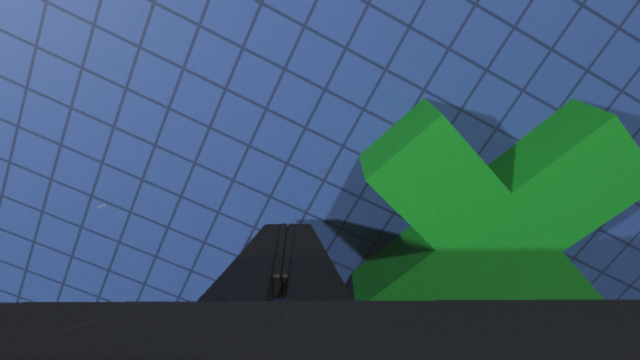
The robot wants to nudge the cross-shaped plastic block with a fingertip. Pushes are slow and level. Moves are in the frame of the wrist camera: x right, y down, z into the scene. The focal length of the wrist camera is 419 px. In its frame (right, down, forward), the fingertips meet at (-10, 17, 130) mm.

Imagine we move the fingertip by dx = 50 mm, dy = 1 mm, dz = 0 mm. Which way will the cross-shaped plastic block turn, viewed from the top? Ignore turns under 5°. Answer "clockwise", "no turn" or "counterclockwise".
no turn

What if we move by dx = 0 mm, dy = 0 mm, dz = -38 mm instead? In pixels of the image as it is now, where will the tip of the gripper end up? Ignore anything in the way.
(275, 255)

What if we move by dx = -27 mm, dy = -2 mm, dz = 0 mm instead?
(200, 226)

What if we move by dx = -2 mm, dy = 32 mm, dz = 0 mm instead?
(281, 335)
